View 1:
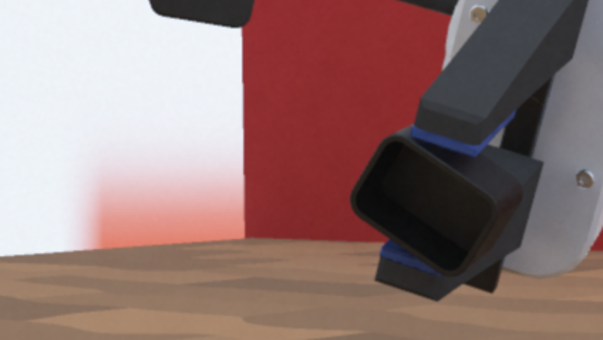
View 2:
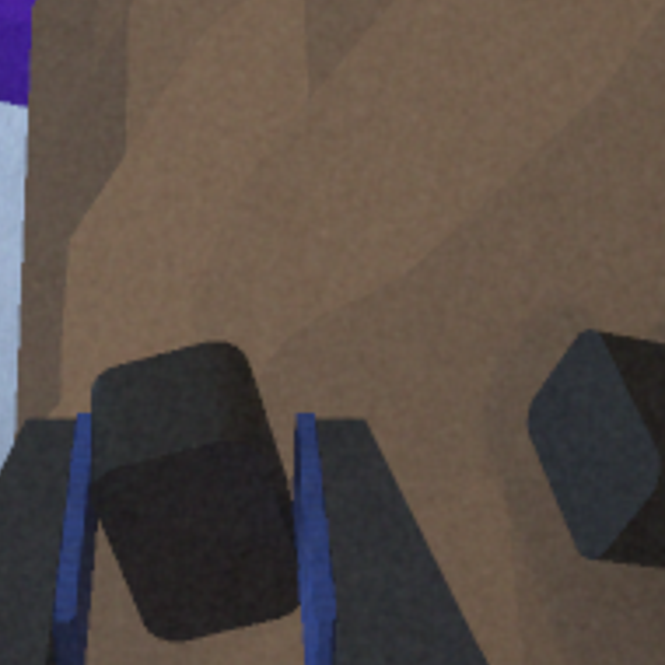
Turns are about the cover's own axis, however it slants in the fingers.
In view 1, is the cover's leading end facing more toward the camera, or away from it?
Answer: toward

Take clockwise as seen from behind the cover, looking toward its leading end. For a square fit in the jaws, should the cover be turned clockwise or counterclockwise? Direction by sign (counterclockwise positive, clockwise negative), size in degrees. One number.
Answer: -16

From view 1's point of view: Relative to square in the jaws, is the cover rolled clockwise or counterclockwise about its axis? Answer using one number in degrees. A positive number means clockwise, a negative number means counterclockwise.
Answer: 16

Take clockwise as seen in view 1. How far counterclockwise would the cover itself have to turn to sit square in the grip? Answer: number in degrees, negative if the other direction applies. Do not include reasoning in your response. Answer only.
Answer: 16
